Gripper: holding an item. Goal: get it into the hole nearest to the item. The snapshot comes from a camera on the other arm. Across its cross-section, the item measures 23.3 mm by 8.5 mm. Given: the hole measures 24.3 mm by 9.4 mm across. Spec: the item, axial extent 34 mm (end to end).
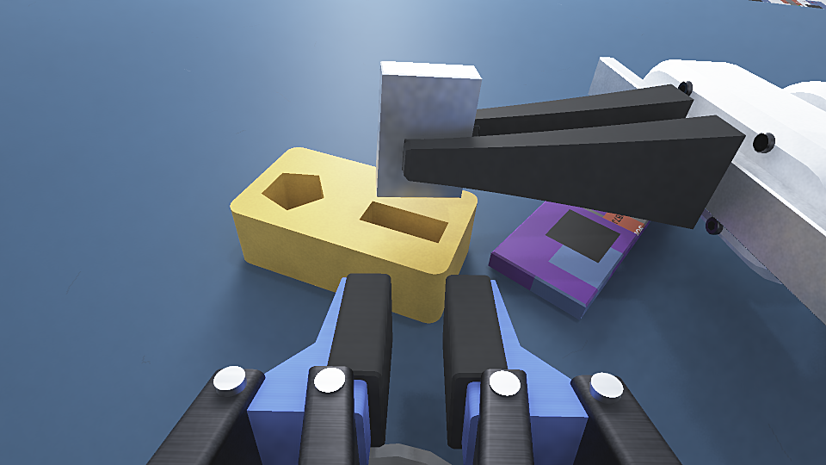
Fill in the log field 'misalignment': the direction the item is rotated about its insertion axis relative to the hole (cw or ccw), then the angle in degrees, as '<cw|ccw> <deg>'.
ccw 26

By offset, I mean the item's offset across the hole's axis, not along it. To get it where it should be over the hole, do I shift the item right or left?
left

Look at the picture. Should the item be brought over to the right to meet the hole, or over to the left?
left

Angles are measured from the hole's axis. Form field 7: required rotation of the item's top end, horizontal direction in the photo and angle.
Left, 2°

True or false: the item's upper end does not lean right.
false

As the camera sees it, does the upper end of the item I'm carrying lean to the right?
Yes

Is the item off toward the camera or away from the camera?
away from the camera

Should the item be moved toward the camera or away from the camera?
toward the camera

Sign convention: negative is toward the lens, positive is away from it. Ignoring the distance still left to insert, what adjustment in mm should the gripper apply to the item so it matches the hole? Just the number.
-2.5

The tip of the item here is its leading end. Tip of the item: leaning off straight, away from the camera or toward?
Toward
